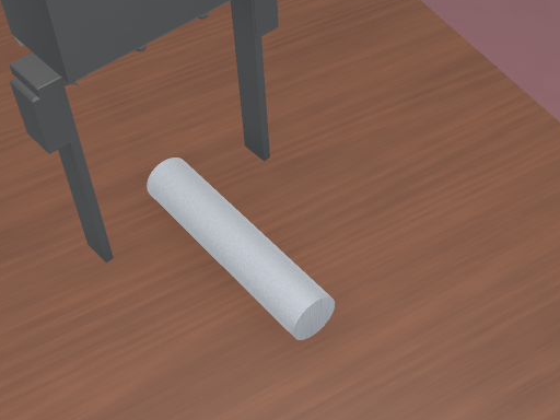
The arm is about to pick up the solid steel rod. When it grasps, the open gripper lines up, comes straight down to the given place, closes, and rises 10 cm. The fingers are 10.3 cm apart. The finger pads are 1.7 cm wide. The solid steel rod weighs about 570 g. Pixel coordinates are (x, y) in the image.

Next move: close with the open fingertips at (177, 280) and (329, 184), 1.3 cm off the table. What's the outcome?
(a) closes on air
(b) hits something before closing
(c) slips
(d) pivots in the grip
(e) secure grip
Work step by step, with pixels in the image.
Way in: clear.
The fingers overlap it by 1.4 cm from their tips.
Width at the pads: 2.6 cm
Once gripped, the pads press on it head-on.
Weight: about 570 g
Center of mass: (235, 243), 0.0 cm horizontally from the middle of where it's gripped
The pads can hold that.
Answer: e
